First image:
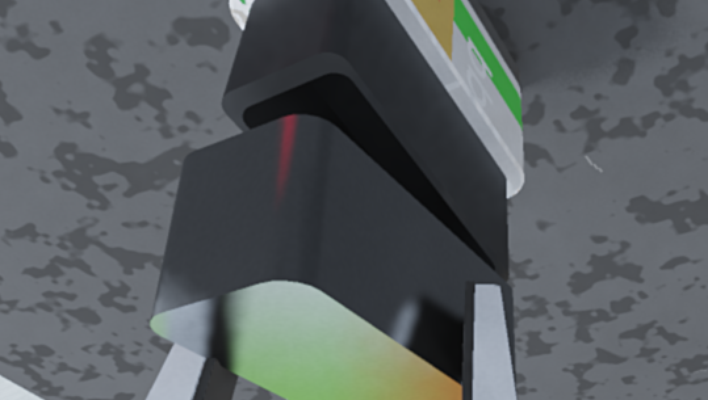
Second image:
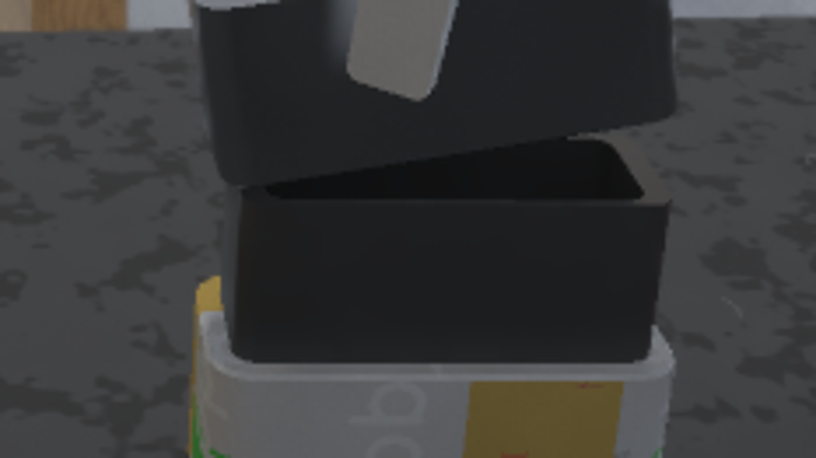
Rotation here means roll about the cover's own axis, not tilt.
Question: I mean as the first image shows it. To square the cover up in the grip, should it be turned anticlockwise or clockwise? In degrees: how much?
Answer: Clockwise, 28°
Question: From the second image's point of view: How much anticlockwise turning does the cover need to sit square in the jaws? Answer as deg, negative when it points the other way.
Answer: -28
